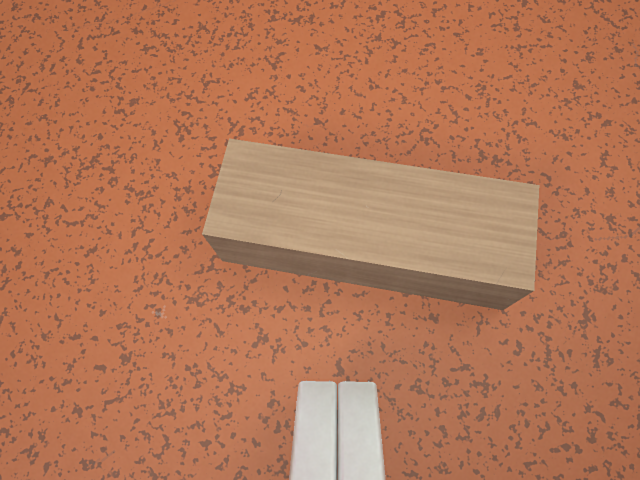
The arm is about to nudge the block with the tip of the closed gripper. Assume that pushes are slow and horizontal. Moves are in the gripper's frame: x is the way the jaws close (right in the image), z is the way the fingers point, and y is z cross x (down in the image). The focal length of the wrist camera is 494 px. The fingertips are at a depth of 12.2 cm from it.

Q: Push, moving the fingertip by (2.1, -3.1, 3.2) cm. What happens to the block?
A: It slides, and turns counterclockwise by about 25° (seen from above).

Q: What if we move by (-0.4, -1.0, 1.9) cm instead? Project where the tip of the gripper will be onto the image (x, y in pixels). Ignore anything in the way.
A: (321, 328)
